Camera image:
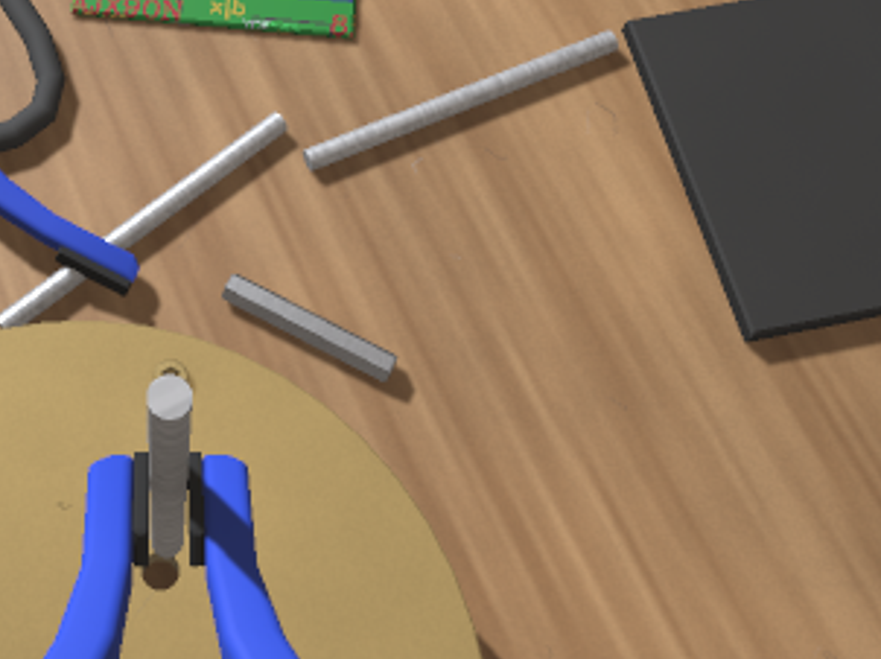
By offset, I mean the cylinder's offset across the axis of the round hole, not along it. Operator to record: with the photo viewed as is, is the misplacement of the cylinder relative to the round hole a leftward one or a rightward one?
Rightward

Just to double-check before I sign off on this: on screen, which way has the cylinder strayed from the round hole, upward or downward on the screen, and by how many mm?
Downward, 0.9 mm
